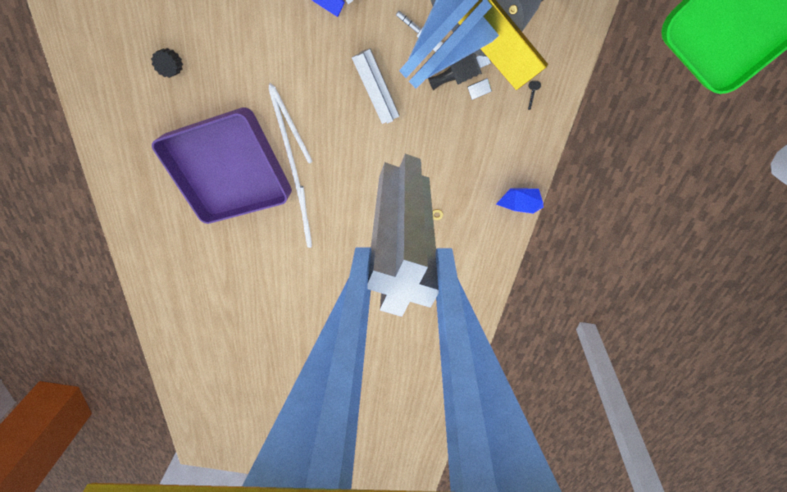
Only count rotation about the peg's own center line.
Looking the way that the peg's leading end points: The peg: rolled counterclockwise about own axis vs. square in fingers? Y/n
No
